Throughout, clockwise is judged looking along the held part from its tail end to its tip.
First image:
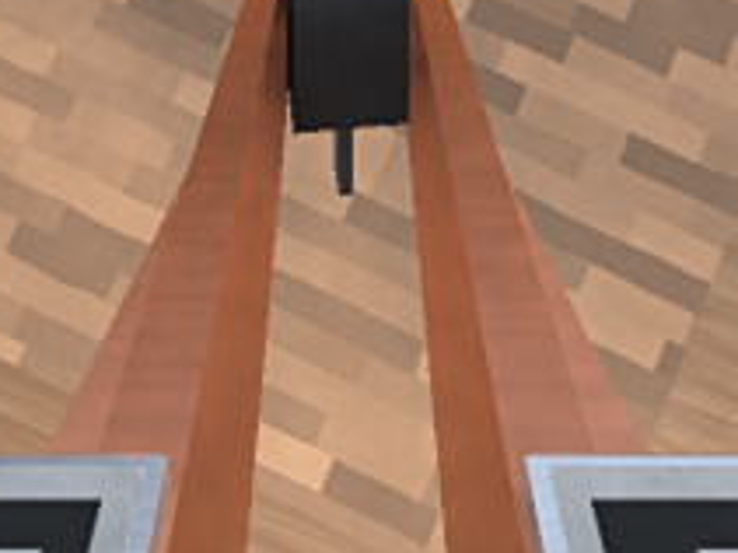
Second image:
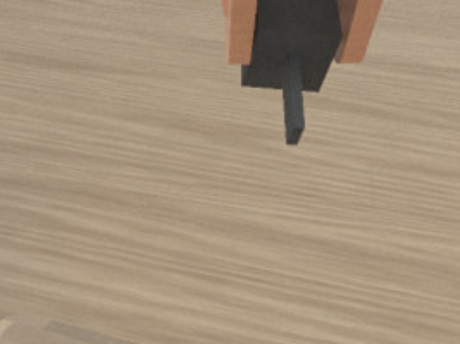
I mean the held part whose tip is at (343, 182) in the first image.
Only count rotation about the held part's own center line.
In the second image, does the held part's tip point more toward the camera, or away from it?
Toward
